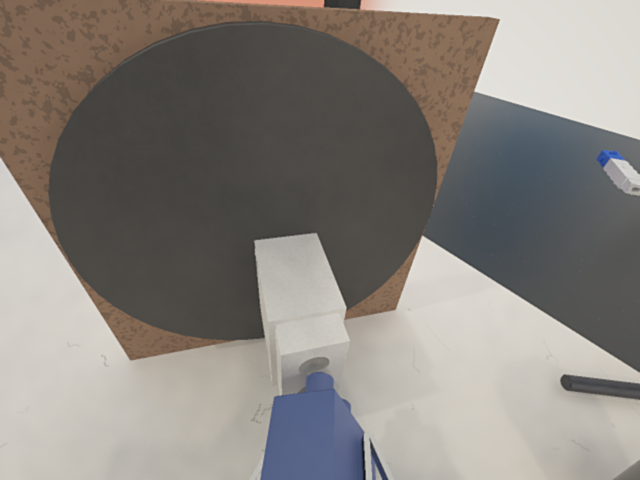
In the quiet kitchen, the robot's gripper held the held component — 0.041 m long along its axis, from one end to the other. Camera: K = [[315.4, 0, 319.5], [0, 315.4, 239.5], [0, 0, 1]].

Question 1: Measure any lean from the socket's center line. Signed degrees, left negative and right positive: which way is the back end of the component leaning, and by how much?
-18°
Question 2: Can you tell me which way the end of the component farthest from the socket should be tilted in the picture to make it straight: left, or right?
Right
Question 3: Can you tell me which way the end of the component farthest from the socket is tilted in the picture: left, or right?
Left
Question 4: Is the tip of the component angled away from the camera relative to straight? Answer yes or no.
yes
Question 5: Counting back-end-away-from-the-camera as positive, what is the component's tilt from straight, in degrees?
-5 degrees
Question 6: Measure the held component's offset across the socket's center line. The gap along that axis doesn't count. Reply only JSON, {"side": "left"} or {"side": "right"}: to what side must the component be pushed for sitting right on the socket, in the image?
{"side": "left"}
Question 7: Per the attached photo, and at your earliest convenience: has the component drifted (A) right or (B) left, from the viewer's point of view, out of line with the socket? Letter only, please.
A
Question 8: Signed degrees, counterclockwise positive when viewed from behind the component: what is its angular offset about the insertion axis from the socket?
+24
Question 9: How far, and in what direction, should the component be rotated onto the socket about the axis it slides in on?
24 degrees clockwise
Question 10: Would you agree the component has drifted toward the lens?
No
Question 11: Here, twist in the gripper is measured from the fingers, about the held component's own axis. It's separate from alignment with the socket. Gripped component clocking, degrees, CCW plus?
+24°
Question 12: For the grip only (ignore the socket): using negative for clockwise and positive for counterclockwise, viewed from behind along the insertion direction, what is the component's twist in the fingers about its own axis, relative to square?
24°
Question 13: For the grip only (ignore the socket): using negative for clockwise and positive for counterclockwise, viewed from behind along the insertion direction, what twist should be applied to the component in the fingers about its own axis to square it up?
-24°
